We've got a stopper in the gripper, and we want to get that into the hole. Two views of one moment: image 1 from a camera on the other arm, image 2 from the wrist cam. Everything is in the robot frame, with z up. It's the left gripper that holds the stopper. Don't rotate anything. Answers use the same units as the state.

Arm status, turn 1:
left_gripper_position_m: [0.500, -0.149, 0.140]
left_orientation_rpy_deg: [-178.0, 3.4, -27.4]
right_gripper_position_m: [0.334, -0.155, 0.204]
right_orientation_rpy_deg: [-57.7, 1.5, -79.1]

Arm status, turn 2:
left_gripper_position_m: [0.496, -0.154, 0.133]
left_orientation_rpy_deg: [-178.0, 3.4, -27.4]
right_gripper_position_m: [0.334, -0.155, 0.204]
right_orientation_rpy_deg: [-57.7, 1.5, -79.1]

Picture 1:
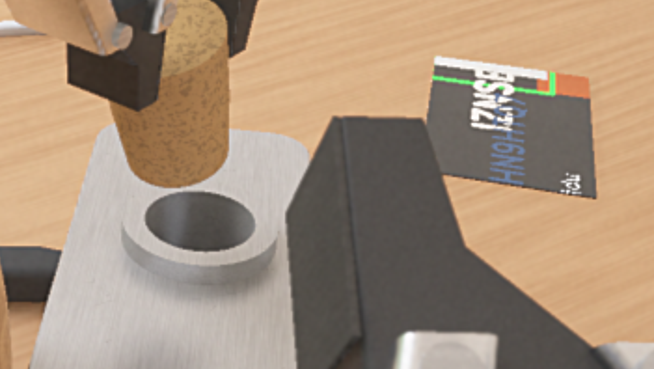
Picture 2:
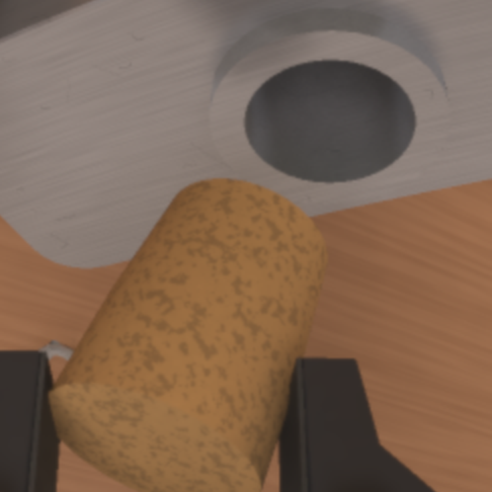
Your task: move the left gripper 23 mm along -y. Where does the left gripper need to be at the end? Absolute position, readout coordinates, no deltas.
[0.496, -0.177, 0.133]

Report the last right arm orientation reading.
[-57.7, 1.5, -79.1]

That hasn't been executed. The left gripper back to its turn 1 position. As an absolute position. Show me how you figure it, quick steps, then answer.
Now at [0.496, -0.154, 0.133]
Move by [0.004, 0.005, 0.007]
x: 0.496 + 0.004 = 0.500
y: -0.154 + 0.005 = -0.149
z: 0.133 + 0.007 = 0.140
=> [0.500, -0.149, 0.140]
